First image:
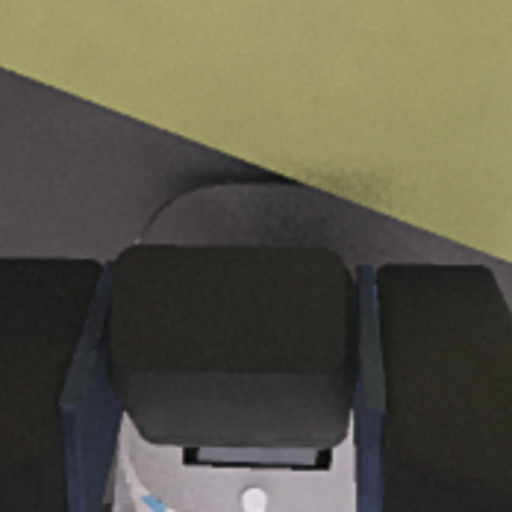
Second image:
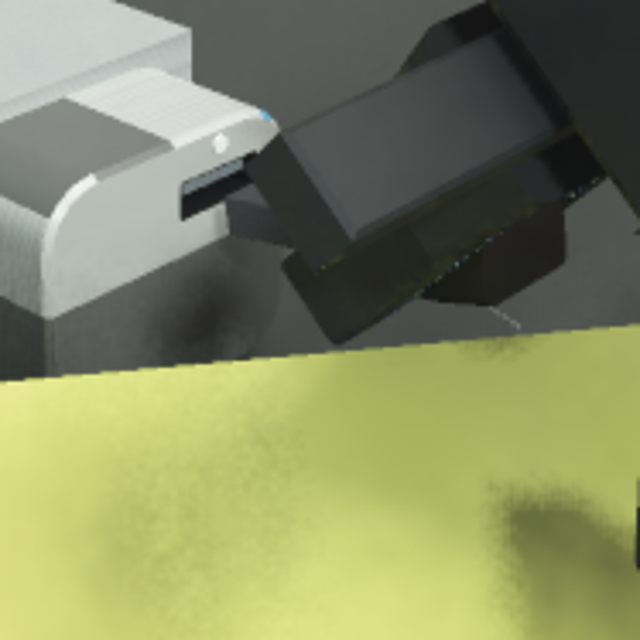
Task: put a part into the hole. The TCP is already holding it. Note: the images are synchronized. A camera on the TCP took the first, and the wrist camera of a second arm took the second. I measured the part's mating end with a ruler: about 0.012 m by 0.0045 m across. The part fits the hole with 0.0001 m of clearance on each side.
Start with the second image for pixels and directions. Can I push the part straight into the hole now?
Not yet. Swing the part's back end 8.2° down in the image and 5.7° farther from the camera, pivoting on its tip. Move the part 1 mm down in the image. Then guide it straight in.
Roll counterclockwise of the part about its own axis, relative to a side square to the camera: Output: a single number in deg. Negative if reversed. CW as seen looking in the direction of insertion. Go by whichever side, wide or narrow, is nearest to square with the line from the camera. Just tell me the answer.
28.1
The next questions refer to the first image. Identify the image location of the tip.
[249, 420]
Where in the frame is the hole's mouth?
[257, 441]
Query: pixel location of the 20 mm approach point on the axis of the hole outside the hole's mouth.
[251, 347]
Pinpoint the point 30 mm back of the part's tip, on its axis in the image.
[232, 332]
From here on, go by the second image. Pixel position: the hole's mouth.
[218, 185]
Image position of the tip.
[262, 197]
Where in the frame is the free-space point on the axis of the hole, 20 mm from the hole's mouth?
[354, 242]
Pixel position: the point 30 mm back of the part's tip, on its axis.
[478, 242]
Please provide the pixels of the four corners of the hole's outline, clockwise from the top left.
[179, 183], [256, 149], [256, 186], [180, 222]
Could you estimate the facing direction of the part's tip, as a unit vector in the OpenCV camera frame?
[-0.71, -0.15, 0.69]
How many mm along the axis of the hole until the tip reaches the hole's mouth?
6 mm
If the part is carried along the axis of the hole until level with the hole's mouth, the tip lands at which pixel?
[221, 180]
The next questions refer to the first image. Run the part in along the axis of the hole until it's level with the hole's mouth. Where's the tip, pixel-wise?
[251, 446]
